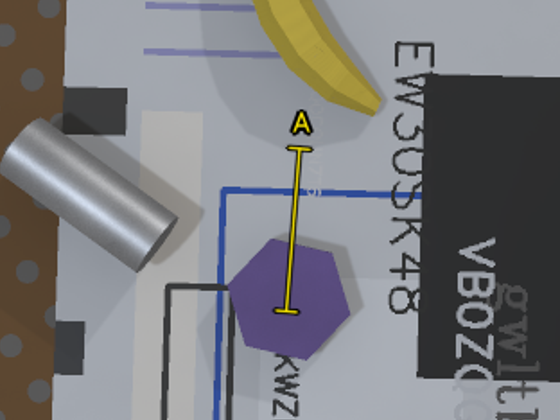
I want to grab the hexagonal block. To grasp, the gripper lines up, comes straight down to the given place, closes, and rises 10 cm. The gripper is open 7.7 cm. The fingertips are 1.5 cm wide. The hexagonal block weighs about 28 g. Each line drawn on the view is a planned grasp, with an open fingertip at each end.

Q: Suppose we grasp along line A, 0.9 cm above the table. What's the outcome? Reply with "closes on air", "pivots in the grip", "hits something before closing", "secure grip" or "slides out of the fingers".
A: hits something before closing
